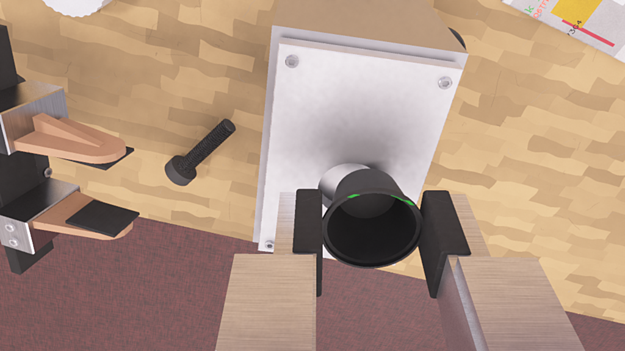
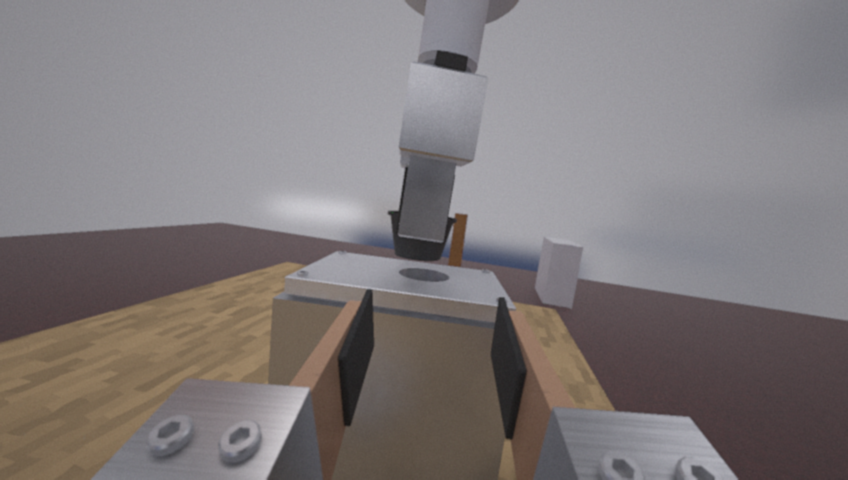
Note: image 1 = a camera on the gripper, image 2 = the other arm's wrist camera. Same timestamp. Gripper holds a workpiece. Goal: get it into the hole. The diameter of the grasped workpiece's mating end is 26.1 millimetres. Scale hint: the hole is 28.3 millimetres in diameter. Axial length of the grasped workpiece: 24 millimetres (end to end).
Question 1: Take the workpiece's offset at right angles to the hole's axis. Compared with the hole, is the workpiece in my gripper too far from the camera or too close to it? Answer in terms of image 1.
It's too close to the camera.
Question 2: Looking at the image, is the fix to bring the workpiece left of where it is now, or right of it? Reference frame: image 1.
The fix is to bring it left.
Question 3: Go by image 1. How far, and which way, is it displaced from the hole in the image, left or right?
7 mm right
